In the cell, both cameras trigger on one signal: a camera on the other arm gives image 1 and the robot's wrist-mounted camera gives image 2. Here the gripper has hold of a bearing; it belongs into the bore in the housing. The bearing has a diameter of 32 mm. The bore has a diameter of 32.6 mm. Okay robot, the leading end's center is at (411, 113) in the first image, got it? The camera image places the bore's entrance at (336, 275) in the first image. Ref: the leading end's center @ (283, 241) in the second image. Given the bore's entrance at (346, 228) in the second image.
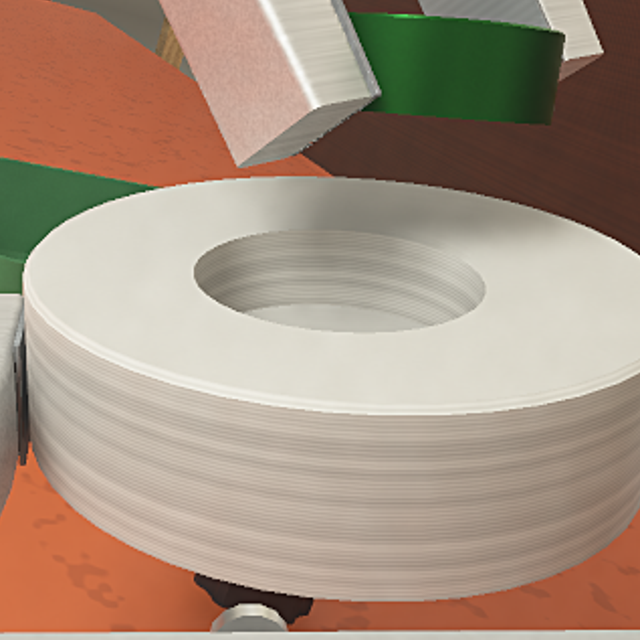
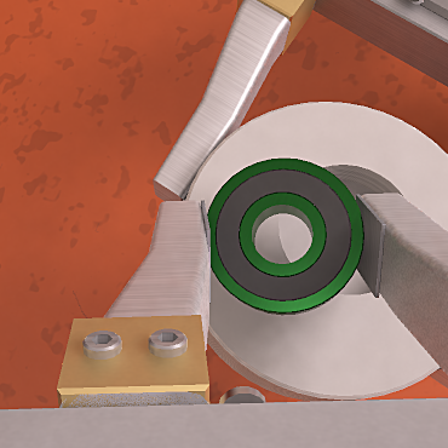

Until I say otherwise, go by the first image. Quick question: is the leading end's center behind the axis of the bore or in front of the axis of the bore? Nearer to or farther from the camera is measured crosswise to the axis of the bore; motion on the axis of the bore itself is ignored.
behind
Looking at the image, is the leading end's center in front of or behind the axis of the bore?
behind
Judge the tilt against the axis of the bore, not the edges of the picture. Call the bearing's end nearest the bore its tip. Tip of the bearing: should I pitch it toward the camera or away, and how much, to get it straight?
Away, 12°
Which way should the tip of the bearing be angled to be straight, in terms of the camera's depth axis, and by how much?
Away from the camera, 12°
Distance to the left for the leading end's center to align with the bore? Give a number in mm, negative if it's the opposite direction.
6.8
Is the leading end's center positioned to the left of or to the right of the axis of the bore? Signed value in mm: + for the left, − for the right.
-6.8
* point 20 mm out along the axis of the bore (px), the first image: (351, 98)
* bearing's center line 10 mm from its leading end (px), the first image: (422, 27)
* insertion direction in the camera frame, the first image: [0.00, 0.91, 0.42]
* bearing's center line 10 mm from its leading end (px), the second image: (282, 234)
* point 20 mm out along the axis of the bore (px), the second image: (370, 202)
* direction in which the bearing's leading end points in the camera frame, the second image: [0.22, 0.16, 0.96]
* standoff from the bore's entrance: 14.7 mm
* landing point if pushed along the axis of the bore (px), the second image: (273, 256)
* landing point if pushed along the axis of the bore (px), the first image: (398, 230)
